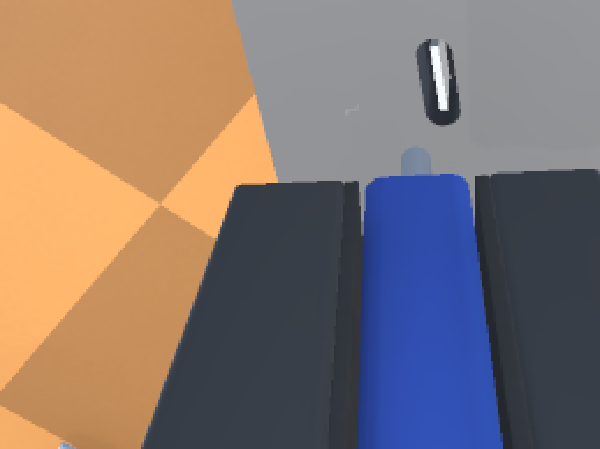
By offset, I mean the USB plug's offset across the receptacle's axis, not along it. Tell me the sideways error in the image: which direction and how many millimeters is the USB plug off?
Left, 1.0 mm

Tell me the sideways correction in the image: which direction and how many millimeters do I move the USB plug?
Right, 1.0 mm

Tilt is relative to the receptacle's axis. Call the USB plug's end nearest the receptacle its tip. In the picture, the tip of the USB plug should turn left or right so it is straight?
right

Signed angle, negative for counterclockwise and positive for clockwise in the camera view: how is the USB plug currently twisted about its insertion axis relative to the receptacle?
6.1°

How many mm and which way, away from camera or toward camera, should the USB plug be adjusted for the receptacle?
5.8 mm toward the camera.

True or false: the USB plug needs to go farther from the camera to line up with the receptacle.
False
